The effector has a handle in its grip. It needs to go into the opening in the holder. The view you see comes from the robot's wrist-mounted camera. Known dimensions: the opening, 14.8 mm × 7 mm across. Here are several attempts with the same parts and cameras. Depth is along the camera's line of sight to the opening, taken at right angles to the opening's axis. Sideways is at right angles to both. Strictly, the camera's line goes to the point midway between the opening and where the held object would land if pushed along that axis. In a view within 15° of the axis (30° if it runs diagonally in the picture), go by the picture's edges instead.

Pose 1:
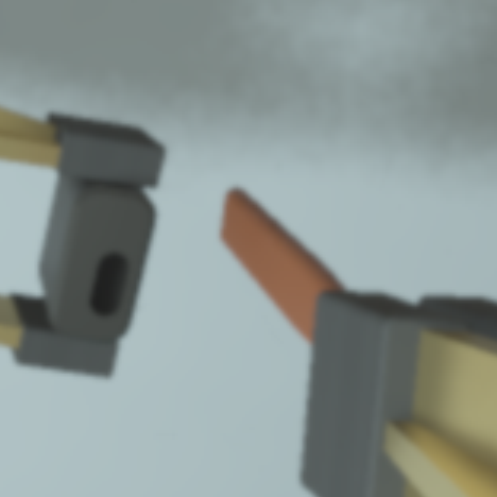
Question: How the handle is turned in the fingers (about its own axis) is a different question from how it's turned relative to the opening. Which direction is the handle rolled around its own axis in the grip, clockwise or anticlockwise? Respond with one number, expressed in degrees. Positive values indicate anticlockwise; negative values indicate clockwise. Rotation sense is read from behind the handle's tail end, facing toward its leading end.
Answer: 0
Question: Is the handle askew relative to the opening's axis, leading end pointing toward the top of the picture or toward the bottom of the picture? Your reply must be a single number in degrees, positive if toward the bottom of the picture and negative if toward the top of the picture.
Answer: 0
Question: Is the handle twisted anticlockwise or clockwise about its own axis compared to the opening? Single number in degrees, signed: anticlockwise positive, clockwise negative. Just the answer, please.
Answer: 7
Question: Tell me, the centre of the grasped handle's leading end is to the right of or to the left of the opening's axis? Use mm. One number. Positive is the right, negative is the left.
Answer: 23

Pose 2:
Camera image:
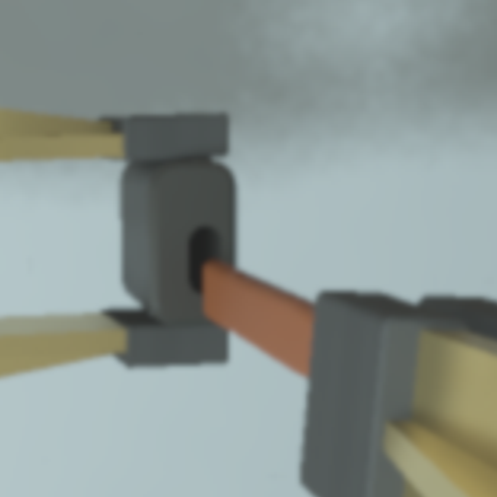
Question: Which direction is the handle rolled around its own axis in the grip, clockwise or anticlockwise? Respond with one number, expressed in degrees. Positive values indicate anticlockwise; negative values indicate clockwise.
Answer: 5
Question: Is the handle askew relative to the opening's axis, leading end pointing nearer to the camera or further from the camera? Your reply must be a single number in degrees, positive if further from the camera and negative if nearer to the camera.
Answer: 0
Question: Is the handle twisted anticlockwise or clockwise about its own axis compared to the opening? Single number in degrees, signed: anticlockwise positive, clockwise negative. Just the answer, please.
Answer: 1
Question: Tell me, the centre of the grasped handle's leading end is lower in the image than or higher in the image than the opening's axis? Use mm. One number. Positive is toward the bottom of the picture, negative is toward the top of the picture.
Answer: 4

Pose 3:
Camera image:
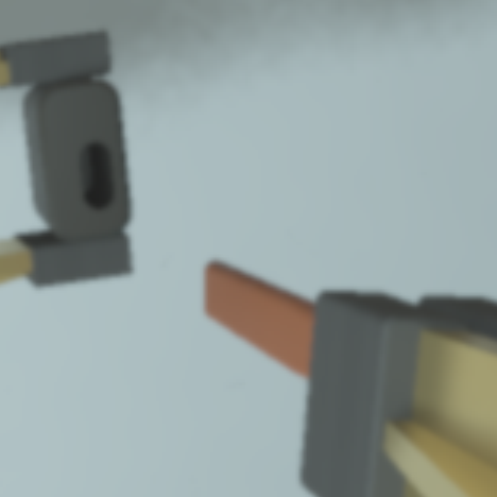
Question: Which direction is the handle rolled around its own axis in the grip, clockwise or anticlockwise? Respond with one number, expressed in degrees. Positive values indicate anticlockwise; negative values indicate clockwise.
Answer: 4
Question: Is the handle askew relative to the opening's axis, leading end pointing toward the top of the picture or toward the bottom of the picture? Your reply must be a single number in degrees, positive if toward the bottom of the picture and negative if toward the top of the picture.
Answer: 2
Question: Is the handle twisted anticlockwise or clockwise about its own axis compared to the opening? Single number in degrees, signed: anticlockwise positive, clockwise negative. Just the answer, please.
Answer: -7
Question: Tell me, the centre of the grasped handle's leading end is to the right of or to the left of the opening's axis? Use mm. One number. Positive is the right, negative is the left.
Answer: 23

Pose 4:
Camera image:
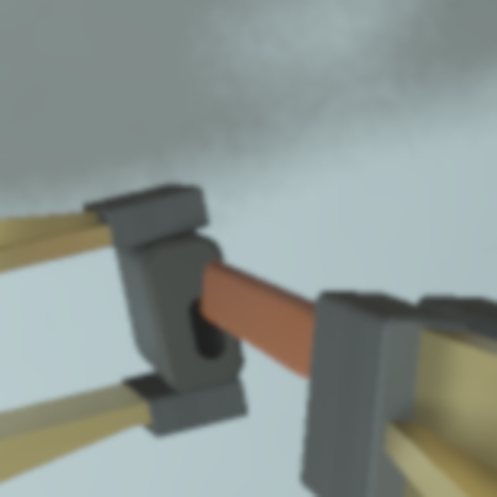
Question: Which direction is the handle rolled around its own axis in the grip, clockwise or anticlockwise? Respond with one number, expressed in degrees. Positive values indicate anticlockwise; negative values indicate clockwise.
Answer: 0
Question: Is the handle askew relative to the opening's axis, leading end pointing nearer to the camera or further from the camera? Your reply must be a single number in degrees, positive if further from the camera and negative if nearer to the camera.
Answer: 0
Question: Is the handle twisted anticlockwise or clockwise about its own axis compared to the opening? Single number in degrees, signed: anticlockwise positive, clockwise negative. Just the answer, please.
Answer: -16
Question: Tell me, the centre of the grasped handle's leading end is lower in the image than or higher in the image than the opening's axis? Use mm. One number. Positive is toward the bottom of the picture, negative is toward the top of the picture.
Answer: -8

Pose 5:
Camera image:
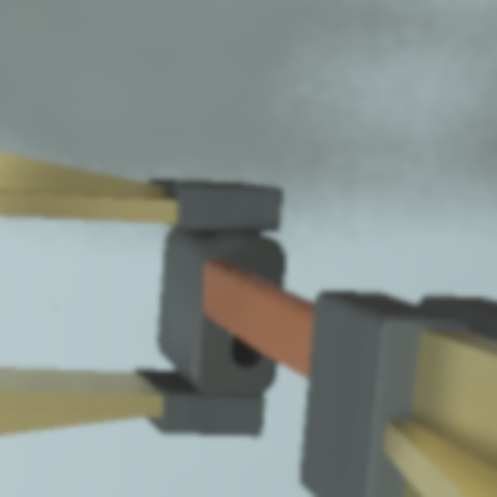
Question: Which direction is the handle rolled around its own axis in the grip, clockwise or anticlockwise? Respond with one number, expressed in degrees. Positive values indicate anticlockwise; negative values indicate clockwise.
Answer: 6
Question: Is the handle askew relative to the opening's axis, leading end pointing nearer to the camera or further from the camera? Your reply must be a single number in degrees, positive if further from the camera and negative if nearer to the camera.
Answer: 0
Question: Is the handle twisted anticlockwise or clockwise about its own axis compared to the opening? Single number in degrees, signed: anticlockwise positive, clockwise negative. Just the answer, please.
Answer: 6
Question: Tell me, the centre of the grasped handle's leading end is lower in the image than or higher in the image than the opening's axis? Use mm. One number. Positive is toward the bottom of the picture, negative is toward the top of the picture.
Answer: -4

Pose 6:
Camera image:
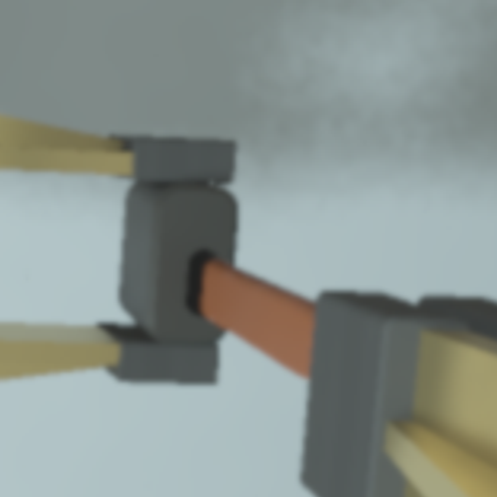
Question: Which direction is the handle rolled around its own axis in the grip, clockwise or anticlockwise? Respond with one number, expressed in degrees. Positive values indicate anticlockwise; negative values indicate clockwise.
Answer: 0
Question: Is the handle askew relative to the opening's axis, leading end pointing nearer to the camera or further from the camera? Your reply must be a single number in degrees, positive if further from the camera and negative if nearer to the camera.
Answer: 0
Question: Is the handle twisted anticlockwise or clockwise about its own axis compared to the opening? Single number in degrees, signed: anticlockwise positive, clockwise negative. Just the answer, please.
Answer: 0
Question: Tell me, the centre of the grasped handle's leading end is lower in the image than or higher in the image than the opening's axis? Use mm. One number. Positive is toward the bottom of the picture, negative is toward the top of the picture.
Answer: 0

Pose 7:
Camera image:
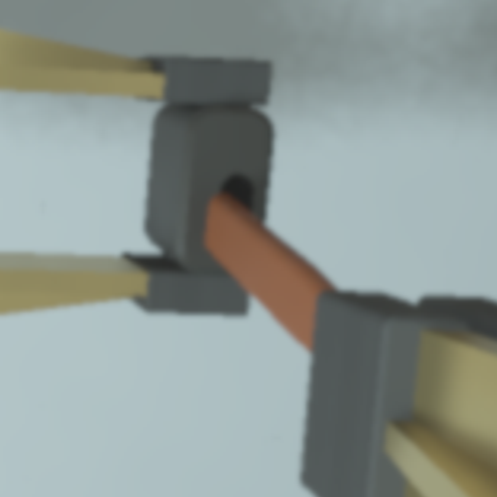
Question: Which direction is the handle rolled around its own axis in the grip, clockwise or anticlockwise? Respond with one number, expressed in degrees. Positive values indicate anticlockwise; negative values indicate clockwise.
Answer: 0
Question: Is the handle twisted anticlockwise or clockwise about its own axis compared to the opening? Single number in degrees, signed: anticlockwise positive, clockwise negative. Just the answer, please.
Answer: 0
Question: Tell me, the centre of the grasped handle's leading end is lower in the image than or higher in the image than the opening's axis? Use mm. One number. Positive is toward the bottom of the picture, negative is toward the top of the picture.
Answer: 3

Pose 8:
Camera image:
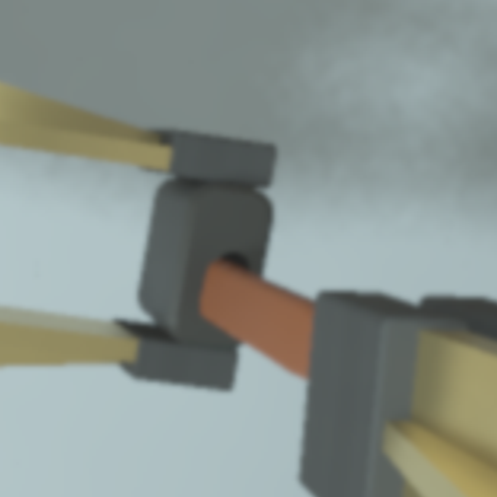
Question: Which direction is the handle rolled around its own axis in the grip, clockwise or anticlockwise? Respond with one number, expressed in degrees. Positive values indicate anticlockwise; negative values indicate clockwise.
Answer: -8
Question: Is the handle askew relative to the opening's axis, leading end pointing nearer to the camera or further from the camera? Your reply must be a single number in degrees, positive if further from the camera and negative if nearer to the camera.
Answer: 0
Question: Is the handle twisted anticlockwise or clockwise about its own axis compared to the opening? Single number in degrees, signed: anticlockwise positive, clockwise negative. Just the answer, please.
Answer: -2
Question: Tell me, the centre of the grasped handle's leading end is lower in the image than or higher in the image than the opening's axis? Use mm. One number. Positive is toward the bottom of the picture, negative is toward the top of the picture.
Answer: 2
